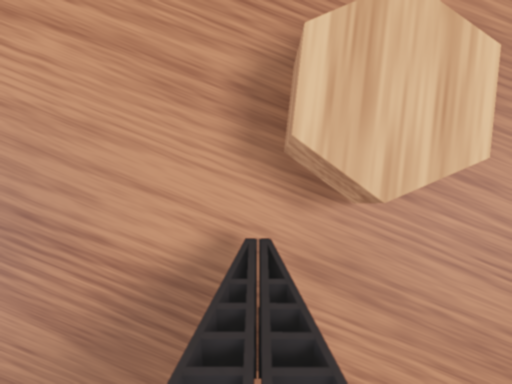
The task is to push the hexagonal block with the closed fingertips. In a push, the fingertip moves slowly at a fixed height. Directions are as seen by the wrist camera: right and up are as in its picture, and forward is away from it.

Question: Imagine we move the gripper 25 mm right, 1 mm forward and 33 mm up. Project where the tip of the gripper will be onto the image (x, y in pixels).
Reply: (346, 145)

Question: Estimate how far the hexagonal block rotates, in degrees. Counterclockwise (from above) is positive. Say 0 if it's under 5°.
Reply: 0

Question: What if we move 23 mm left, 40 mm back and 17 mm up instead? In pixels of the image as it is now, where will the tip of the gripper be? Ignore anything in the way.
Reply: (137, 207)

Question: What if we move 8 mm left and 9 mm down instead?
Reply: (230, 292)

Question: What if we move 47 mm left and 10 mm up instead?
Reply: (92, 228)

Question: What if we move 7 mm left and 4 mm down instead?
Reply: (233, 276)

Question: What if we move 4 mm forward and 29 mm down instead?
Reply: (257, 357)

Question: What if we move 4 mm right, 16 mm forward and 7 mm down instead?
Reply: (269, 276)
